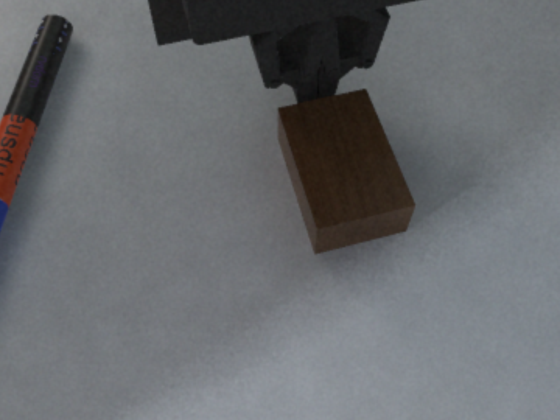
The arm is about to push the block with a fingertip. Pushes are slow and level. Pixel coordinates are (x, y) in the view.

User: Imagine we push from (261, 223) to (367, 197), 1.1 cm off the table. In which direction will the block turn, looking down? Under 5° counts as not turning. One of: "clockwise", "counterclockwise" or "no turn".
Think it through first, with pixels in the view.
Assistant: In the view, it goes mostly right.
The center of mass is at (341, 168).
The push's line passes below the center of mass.
Pushing right, below the center of mass, turns it counterclockwise.
Answer: counterclockwise
